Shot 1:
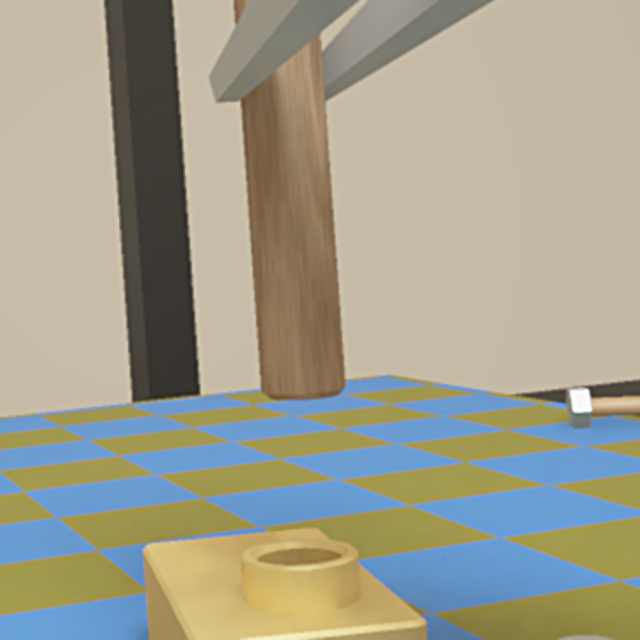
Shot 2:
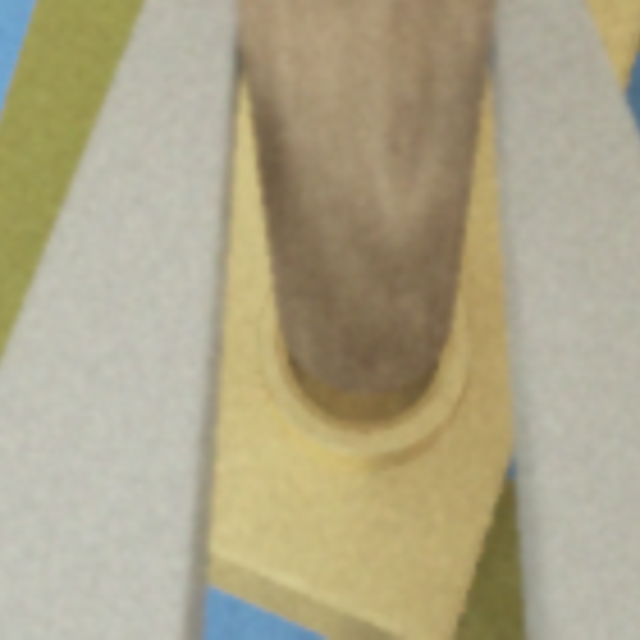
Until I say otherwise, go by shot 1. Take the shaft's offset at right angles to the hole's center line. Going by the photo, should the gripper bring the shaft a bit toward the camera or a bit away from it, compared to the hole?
A bit away from the camera, 4 mm.

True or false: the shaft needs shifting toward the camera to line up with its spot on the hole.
False

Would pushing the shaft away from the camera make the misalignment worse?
No

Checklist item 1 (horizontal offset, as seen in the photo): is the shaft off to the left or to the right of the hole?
Right
